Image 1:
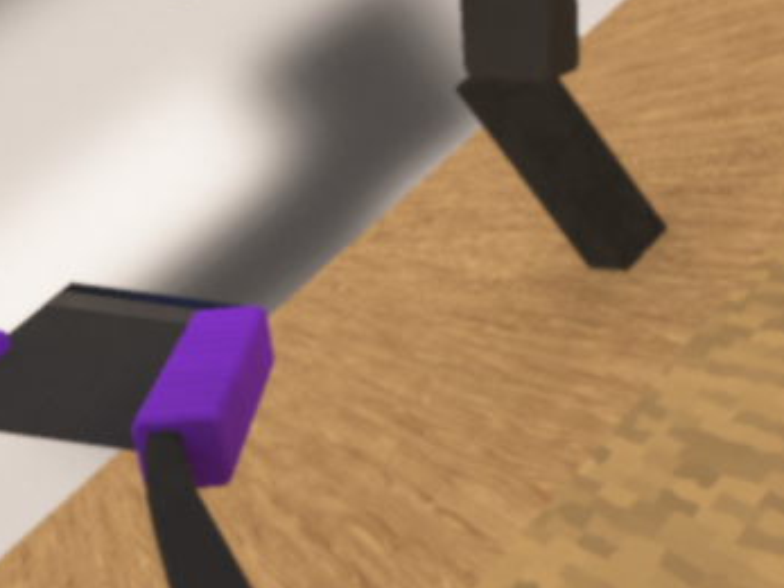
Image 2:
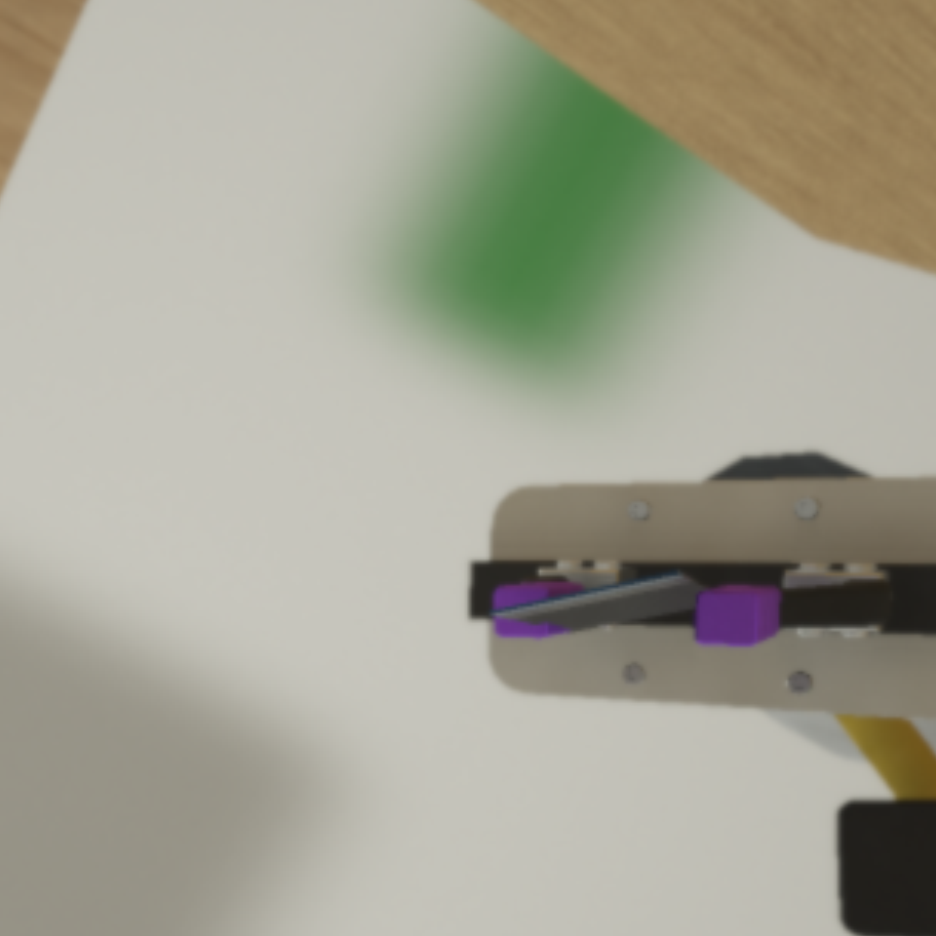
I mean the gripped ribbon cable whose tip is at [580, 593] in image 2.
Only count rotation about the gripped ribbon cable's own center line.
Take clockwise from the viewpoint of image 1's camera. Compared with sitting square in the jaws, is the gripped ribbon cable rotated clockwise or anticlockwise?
clockwise
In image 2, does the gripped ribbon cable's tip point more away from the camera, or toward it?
toward
